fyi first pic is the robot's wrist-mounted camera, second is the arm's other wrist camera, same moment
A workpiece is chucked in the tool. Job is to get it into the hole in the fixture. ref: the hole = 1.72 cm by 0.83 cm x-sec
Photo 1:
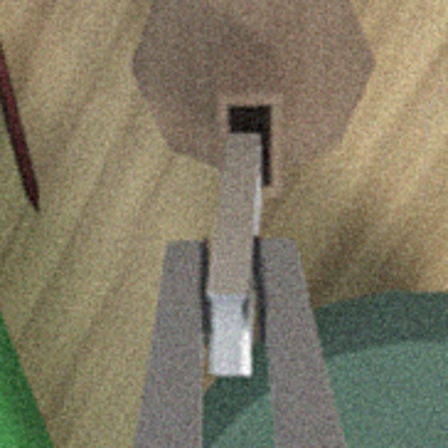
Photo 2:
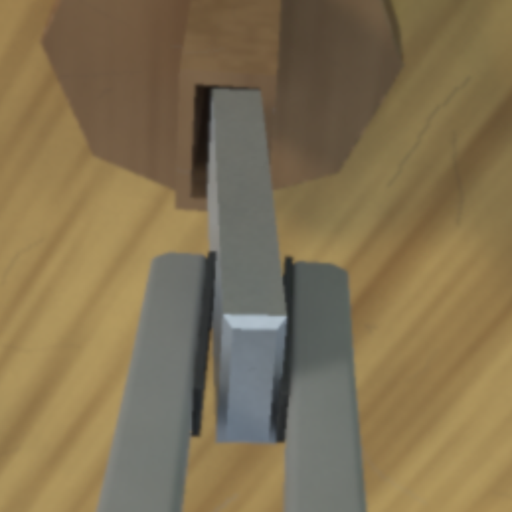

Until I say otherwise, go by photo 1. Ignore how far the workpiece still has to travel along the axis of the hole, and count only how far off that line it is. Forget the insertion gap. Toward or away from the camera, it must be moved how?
Toward the camera
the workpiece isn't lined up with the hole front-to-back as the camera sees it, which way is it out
back, away from the camera
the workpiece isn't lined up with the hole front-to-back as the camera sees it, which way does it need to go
forward, toward the camera
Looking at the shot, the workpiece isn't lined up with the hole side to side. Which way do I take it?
Right
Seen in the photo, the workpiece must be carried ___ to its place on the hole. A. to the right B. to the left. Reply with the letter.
A
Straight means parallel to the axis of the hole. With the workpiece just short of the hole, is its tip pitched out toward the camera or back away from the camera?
Out toward the camera
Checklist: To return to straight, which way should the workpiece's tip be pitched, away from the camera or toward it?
The tip should be pitched 5° away from the camera.
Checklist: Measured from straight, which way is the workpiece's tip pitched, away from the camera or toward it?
The tip is pitched 5° toward the camera.
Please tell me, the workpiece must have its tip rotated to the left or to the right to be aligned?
To the left.
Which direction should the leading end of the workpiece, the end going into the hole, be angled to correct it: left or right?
left
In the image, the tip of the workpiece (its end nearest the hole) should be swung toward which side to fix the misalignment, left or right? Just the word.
left
